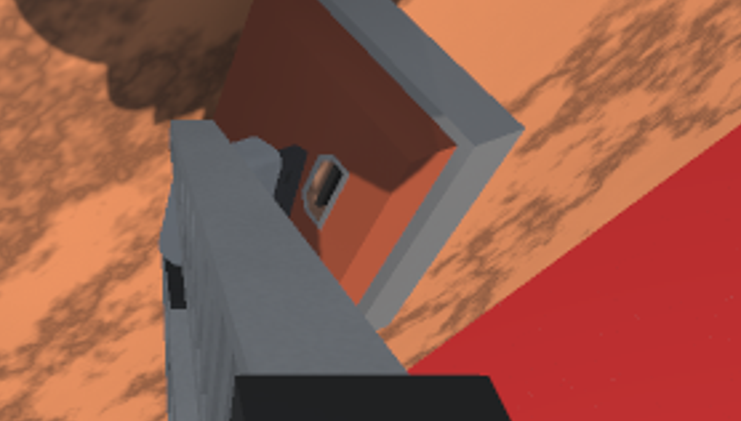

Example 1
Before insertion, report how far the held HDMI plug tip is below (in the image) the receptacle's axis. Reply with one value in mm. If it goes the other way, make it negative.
-3.2

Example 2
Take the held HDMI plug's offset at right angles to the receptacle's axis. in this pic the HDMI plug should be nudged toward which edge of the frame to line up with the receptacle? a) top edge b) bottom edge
b

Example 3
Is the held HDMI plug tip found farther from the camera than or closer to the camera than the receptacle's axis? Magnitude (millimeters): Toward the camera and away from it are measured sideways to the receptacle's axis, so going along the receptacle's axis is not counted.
9.1 mm closer

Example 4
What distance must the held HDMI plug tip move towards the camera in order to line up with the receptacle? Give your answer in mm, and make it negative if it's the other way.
-9.1

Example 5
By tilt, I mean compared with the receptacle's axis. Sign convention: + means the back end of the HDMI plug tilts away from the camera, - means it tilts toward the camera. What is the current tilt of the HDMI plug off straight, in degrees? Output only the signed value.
-15

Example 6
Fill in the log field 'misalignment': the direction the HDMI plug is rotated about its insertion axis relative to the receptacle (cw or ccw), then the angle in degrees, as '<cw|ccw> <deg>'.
ccw 16

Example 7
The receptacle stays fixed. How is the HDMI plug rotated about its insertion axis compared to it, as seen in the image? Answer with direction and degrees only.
counterclockwise 16 degrees
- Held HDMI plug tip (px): (288, 180)
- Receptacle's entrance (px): (322, 188)
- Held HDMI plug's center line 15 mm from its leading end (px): (230, 201)
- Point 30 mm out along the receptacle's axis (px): (186, 236)
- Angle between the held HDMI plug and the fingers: 53°
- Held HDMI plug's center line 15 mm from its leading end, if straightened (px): (216, 205)
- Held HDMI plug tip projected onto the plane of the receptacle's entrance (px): (344, 161)
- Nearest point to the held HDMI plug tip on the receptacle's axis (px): (268, 207)
